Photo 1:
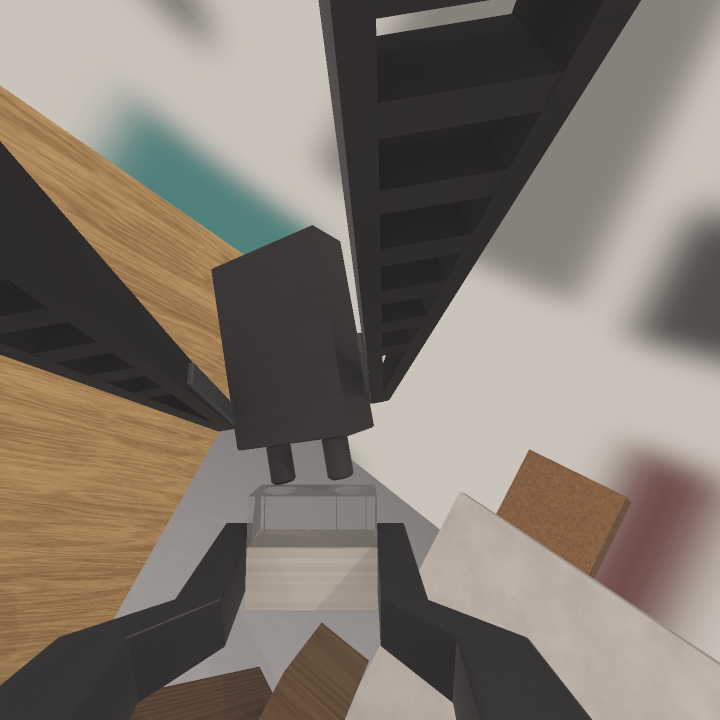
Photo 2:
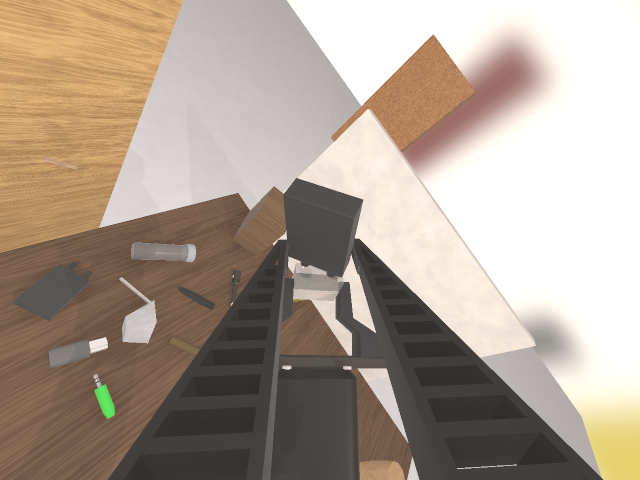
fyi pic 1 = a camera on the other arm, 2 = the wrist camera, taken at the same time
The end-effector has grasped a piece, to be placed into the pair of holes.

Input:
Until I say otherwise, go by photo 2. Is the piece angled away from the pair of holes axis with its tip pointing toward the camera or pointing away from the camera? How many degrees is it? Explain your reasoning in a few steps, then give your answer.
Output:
Tip at [318, 268]
50 mm back along its center line: [322, 211]
If it were straight, that would be at [341, 212]
The difference has a component of 4.6 px toward the camera
At about 1.47 px/mm, that's 4.6 / 1.47 = 3.1 mm
Its back end leans asin(3.1 / 50) = 4° that way, so its tip points away from the camera
Final answer: Away, 4°
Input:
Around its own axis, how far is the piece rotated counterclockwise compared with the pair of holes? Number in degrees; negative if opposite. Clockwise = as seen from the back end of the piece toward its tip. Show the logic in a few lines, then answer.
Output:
Across its tip, its midline runs from [301, 261] to [336, 275]
Matched to the pair of holes, that would run from [299, 268] to [337, 267]
So it's rolled about 27° clockwise
Final answer: -27
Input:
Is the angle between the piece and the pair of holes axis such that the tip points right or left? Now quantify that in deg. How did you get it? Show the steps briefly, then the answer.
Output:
Tip at [318, 268]
50 mm back along its center line: [322, 211]
If it were straight, that would be at [341, 212]
The difference has a component of 17.7 px left
At about 2.12 px/mm, that's 17.7 / 2.12 = 8.3 mm
Its back end leans asin(8.3 / 50) = 10° that way, so its tip points right
Final answer: Right, 10°
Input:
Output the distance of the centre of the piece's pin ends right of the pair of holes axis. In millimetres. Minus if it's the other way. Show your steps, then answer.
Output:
Tip at [318, 268], pair of holes at [319, 273]
Gap along the axis ≈ 2.0 mm
Pushed straight in, it lands at [317, 269]
Its miss has a component of 3.3 px left
Scale that way ≈ 1.63 px/mm
Offset = 3.3 / 1.63 = 2.0 mm
Final answer: -2.0
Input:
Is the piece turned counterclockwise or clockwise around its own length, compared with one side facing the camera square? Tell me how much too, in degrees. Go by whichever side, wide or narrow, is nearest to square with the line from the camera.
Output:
Clockwise, 21°
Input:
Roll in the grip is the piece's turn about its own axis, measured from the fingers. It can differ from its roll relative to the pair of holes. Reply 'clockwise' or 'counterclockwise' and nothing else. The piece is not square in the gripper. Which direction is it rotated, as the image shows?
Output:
clockwise
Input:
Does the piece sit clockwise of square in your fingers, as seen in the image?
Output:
Yes
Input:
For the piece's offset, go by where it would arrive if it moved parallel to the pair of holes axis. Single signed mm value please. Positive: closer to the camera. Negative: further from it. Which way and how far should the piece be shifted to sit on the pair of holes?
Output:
1.6
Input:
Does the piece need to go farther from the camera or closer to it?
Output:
Closer to the camera, by 1.6 mm.
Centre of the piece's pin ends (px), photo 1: [311, 479]
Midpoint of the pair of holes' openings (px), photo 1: [315, 490]
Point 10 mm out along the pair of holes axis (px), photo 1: [316, 448]
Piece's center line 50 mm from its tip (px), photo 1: [280, 288]
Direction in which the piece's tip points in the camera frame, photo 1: [0.18, 0.98, -0.10]
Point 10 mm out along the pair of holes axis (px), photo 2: [323, 264]
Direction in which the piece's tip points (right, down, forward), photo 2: [-0.03, 0.63, 0.78]
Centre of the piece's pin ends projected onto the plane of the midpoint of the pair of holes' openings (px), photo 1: [311, 488]
